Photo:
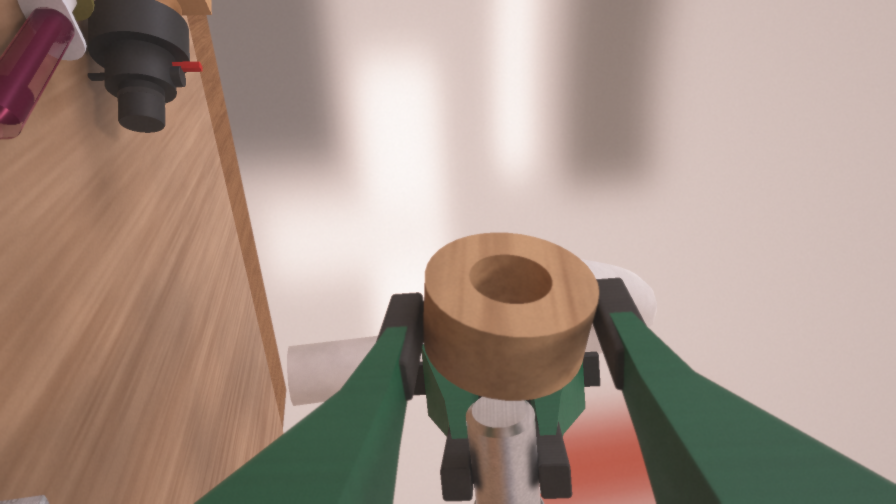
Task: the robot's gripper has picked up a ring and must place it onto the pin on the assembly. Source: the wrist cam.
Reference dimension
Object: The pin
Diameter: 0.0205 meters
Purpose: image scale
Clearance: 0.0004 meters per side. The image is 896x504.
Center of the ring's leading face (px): [502, 339]
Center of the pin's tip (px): [499, 409]
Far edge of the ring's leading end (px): [500, 290]
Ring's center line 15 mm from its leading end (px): [508, 297]
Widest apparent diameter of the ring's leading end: 160 px
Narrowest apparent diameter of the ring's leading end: 109 px
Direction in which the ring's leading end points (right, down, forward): [-0.03, 0.82, 0.57]
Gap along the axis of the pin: 23.6 mm
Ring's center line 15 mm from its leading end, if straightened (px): [498, 290]
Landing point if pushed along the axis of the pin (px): [508, 408]

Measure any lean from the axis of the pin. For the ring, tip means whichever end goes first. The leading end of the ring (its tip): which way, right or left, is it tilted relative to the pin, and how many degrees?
Left, 9.0°

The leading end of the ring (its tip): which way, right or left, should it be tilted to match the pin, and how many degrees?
Right, 9.0°

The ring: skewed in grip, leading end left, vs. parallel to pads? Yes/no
Yes

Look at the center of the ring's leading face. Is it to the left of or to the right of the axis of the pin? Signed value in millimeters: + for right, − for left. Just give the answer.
2.6

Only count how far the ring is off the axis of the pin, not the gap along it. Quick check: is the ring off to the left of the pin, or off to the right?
It's off to the right.

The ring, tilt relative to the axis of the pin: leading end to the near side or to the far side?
Far side

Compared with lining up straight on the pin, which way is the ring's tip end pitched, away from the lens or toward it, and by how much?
Away from the lens, 13.1°
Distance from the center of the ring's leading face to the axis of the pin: 2.6 mm
